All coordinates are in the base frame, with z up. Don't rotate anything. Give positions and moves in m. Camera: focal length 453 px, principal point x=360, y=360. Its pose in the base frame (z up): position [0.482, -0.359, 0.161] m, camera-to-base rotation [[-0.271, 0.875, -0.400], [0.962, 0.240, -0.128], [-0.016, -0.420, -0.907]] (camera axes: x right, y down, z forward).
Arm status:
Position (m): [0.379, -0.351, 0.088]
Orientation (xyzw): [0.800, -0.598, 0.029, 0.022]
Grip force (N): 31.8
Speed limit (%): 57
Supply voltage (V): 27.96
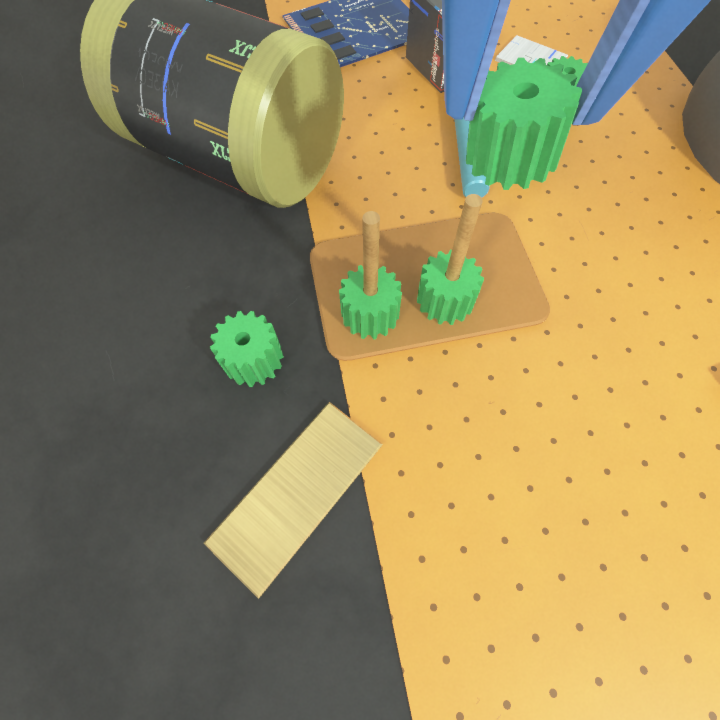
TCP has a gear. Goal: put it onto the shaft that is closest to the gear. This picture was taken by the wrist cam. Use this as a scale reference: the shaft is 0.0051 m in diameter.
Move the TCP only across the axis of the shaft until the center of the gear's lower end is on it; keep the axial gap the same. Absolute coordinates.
[0.377, -0.357, 0.088]
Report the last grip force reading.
31.8 N
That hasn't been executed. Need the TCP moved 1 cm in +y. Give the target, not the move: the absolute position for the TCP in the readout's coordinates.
[0.379, -0.341, 0.088]
